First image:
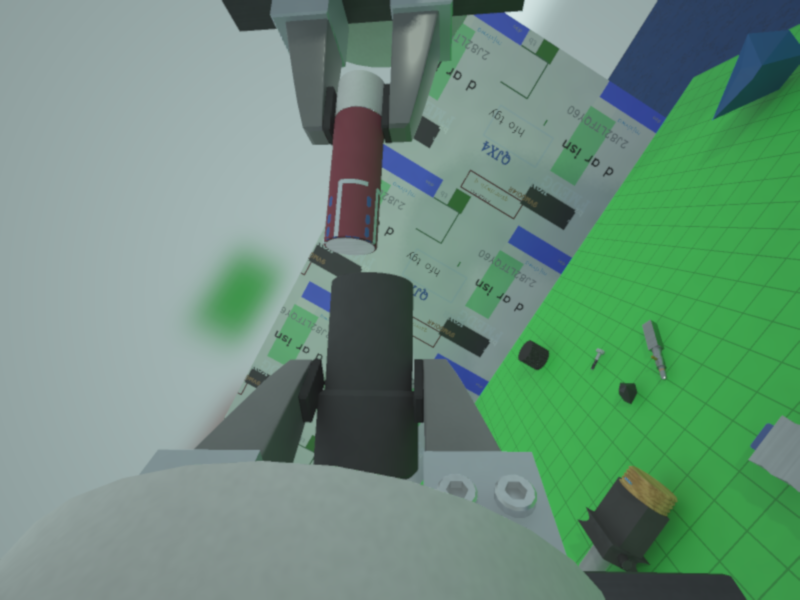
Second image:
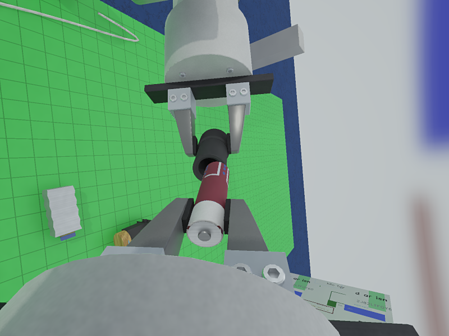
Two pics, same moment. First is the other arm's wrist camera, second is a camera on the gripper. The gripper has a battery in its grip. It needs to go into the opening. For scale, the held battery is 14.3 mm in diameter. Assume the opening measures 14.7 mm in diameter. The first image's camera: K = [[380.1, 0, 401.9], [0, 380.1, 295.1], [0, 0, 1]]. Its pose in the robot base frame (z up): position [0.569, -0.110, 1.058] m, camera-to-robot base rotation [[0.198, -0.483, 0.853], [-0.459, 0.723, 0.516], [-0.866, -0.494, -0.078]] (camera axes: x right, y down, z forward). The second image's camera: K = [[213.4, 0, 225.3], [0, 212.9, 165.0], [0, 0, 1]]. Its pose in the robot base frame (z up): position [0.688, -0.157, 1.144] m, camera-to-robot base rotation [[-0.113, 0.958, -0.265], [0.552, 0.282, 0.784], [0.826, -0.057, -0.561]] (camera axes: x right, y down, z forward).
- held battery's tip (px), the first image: (350, 247)
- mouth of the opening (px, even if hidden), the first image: (372, 284)
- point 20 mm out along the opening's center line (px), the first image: (375, 215)
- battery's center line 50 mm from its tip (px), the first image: (362, 88)
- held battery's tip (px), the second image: (217, 172)
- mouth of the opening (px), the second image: (209, 169)
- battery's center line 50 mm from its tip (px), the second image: (204, 234)
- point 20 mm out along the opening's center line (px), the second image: (205, 186)
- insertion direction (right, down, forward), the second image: [0.03, -0.46, 0.89]
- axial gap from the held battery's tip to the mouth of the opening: 9 mm
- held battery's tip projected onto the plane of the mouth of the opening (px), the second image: (218, 164)
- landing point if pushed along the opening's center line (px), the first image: (348, 280)
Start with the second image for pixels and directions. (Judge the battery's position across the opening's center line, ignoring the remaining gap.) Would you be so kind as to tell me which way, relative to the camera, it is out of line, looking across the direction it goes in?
Toward the camera
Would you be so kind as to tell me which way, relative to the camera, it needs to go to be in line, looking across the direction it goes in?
Away from the camera
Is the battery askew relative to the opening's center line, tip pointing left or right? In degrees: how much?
right, 2°
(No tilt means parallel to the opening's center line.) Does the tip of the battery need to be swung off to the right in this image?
No.
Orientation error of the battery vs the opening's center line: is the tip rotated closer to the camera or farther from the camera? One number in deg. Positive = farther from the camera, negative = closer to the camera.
1
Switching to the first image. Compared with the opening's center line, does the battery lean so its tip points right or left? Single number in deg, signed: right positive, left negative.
-1
